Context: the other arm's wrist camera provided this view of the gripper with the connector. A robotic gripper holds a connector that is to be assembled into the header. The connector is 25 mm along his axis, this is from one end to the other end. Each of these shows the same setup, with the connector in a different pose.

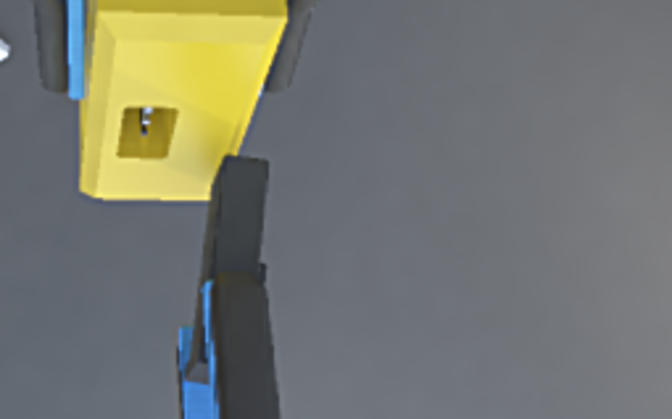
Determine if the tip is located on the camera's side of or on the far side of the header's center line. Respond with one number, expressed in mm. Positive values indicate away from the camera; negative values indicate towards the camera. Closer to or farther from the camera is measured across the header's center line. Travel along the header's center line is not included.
9
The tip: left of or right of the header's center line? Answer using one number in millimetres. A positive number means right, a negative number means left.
11
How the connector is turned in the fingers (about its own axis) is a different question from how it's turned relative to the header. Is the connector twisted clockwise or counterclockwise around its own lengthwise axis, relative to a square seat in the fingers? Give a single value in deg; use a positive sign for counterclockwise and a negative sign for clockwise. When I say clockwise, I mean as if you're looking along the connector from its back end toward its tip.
2
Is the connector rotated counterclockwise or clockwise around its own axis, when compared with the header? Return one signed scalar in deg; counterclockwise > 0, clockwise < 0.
0
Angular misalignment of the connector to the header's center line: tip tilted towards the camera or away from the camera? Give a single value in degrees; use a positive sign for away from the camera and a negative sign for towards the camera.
-5
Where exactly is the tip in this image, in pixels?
(239, 173)
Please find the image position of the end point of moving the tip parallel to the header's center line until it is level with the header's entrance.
(238, 164)

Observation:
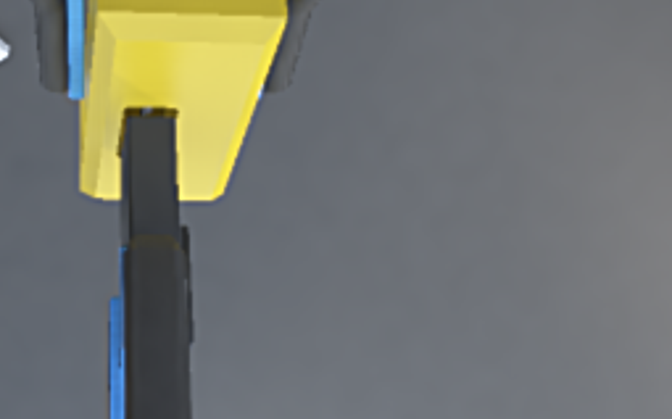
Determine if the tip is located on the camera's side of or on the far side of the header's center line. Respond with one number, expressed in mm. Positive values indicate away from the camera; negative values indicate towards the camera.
0
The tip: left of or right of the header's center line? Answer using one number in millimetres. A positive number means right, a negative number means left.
0
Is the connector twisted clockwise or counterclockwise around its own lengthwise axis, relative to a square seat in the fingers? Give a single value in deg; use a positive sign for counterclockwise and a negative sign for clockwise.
0
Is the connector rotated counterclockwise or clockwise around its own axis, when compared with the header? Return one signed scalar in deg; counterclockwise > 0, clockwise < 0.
0
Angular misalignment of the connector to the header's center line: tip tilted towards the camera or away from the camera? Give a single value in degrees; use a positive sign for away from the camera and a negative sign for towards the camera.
0
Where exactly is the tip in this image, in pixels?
(146, 140)
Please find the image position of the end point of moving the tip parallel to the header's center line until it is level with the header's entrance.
(146, 134)

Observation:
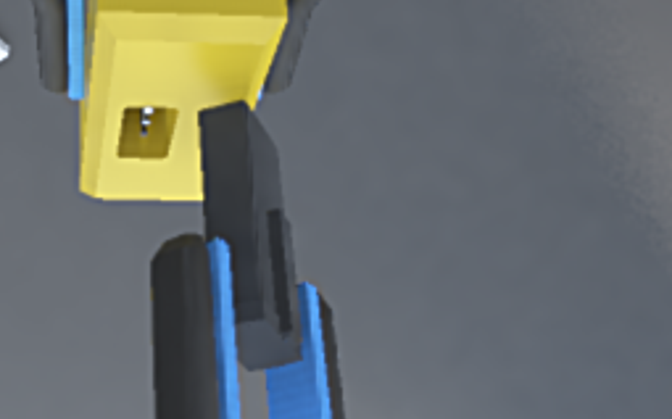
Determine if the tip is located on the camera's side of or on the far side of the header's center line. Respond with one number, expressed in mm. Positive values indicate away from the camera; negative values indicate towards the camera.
-5
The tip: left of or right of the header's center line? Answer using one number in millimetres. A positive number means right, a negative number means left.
10
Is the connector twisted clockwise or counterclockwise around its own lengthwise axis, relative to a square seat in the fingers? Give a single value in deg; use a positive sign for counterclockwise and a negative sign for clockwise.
-19
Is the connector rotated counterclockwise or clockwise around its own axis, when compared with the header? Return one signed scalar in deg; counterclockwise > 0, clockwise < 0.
28
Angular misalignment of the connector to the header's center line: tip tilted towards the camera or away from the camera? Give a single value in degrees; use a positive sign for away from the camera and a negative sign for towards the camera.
3
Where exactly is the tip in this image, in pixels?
(238, 129)
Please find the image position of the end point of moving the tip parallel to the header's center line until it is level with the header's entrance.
(236, 106)

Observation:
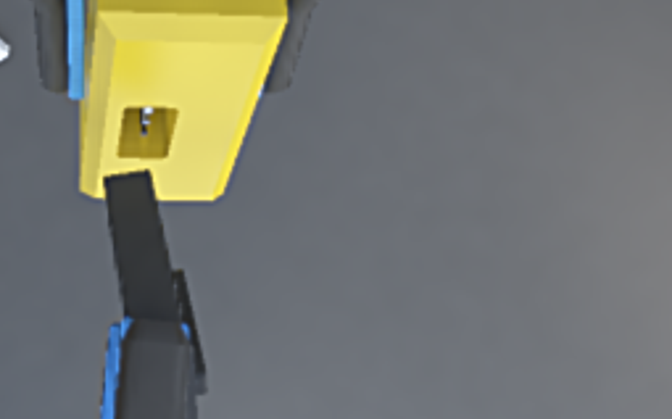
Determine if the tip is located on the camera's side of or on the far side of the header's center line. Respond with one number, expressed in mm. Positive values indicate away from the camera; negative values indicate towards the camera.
2
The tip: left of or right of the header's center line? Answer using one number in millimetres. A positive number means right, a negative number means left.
-2
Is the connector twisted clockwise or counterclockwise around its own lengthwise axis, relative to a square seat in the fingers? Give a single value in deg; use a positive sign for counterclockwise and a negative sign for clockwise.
4
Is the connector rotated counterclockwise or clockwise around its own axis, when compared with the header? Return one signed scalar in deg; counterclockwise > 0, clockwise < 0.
8
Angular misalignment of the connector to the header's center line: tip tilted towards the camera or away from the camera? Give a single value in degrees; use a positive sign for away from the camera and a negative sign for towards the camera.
19
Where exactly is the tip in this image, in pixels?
(130, 207)
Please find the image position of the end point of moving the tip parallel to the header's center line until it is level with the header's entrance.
(129, 140)

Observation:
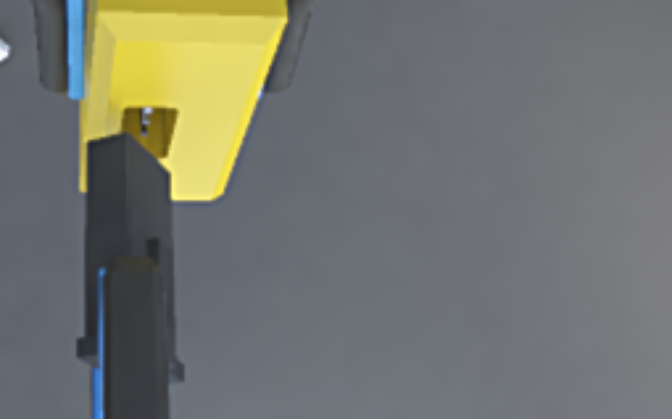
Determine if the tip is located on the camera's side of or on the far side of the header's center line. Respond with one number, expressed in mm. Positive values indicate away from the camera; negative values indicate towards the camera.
0
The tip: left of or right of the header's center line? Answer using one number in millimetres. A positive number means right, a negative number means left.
-2
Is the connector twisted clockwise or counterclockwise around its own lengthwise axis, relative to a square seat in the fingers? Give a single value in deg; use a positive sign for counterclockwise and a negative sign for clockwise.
31
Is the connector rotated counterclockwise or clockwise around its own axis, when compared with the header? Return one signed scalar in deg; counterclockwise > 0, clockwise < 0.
31
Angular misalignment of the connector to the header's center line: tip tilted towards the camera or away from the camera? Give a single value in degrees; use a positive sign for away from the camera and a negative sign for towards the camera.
-1
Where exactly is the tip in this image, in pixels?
(129, 156)
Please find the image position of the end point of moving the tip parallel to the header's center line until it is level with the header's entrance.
(129, 132)

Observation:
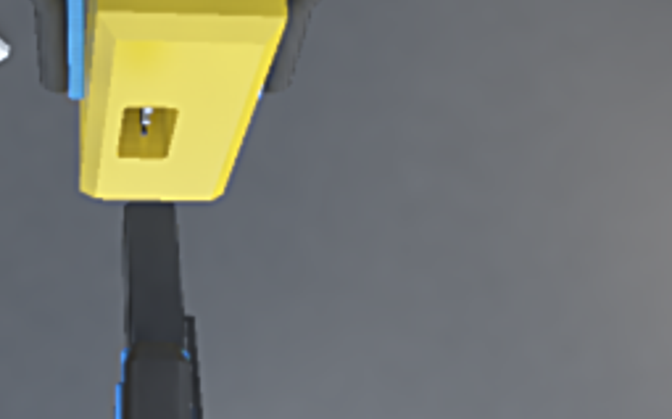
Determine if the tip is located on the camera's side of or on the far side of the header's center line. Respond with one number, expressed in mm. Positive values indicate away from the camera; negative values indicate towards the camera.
0
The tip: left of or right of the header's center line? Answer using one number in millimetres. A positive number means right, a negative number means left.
0
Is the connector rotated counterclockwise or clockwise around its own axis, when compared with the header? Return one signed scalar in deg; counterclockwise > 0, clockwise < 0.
2
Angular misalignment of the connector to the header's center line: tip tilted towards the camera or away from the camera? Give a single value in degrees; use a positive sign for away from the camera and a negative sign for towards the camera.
5
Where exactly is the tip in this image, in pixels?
(147, 227)
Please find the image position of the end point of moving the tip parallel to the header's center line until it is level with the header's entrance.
(144, 133)

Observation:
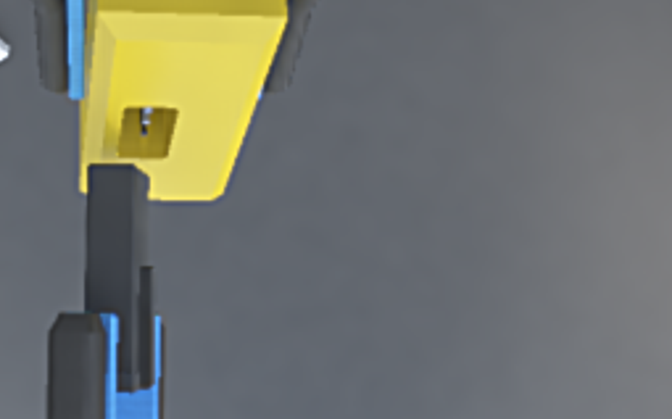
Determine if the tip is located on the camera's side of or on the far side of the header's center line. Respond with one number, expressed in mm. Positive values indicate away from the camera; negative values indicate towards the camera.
2
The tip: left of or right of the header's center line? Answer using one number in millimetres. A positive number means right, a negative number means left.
-3
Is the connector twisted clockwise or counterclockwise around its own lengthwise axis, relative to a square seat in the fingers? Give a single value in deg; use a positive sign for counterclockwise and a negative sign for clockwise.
-10
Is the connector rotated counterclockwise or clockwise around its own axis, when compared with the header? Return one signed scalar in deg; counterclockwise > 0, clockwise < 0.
14
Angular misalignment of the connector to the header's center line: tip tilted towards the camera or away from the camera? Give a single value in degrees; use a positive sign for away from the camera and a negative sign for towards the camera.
-19
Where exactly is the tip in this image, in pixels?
(119, 169)
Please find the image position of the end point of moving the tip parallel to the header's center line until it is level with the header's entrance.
(119, 143)

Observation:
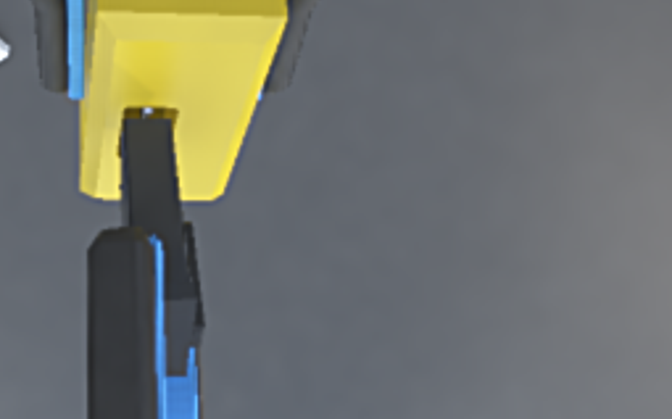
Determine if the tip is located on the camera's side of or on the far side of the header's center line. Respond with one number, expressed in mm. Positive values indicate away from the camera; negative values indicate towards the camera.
-2
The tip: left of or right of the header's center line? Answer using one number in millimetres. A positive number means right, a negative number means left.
0
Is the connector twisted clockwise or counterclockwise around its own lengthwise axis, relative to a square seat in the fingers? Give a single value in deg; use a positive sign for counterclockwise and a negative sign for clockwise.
-18
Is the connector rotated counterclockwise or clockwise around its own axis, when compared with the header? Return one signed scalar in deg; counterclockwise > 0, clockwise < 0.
2
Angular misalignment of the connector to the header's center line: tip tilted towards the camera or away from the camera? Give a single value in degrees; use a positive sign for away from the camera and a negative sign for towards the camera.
16
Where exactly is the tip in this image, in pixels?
(144, 153)
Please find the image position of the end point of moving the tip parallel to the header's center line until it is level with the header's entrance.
(144, 127)
